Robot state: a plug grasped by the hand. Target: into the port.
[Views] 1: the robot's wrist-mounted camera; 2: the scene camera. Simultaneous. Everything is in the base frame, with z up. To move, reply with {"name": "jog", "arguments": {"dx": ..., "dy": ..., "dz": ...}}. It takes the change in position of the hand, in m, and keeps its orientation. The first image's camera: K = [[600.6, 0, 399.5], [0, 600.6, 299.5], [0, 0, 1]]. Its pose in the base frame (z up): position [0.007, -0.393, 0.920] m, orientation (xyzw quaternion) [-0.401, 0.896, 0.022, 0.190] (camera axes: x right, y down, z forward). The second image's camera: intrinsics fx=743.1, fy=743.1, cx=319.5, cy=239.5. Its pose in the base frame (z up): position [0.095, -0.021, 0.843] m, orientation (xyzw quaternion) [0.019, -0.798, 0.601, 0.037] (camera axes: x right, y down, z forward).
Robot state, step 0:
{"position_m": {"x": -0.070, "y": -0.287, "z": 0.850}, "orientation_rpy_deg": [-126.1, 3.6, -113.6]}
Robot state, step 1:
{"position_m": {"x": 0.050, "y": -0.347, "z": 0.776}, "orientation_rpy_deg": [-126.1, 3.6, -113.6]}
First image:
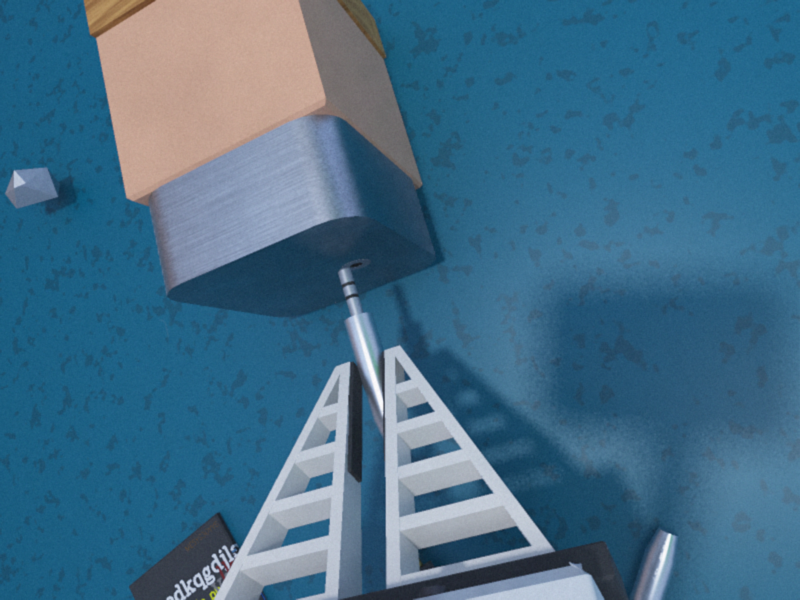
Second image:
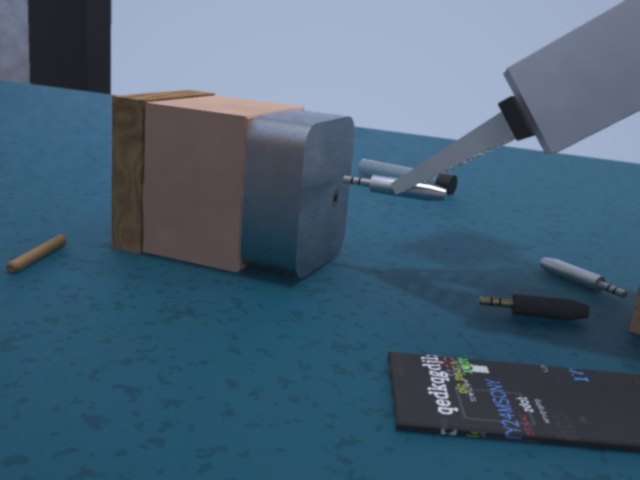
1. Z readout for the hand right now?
0.776
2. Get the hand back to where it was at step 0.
{"name": "jog", "arguments": {"dx": -0.120, "dy": 0.060, "dz": 0.074}}
